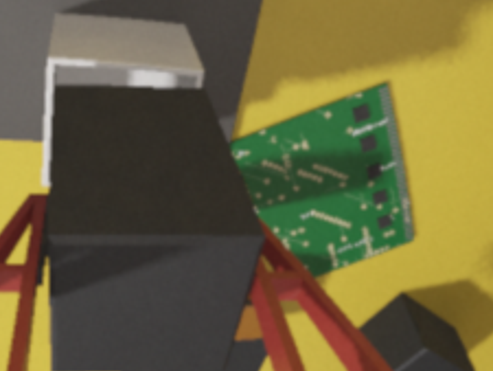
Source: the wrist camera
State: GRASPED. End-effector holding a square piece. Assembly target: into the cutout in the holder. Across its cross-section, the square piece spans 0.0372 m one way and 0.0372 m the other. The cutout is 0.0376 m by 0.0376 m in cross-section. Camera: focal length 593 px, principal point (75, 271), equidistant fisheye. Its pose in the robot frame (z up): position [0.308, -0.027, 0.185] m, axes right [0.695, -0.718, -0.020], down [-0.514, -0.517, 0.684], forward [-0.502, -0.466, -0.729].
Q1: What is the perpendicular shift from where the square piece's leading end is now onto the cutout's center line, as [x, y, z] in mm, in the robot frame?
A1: [-1.2, 0.6, 0.0]
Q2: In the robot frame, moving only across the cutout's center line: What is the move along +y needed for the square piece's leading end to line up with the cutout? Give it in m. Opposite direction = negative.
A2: 0.0006
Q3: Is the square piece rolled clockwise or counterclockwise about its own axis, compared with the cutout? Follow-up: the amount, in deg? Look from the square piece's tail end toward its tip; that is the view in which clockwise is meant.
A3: Counterclockwise, 3°
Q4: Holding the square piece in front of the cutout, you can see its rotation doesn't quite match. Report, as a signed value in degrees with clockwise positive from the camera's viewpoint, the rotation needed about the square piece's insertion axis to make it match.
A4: +3 degrees
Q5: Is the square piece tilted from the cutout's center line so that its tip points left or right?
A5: Left
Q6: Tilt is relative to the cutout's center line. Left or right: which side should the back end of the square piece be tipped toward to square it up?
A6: Left
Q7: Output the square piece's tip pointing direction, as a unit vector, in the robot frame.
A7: [-0.02, 0.02, -1.00]
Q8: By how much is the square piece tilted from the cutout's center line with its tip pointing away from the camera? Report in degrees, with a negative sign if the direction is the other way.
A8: 0
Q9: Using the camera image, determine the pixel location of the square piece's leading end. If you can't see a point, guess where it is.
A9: (125, 147)
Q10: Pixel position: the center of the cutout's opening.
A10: (118, 131)
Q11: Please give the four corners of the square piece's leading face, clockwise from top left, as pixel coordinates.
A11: (58, 86), (198, 90), (182, 201), (58, 200)
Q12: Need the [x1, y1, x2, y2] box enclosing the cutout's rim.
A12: [47, 63, 197, 191]
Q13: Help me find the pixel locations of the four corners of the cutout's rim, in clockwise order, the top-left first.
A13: (53, 63), (197, 76), (174, 191), (47, 182)
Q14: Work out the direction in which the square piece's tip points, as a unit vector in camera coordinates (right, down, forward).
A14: [-0.01, -0.68, 0.73]
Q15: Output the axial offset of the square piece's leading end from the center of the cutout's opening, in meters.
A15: 0.0093 m
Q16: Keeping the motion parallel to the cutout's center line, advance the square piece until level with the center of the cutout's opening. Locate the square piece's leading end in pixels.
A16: (123, 130)
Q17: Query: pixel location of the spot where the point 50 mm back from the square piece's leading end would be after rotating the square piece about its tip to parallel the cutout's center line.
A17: (136, 281)
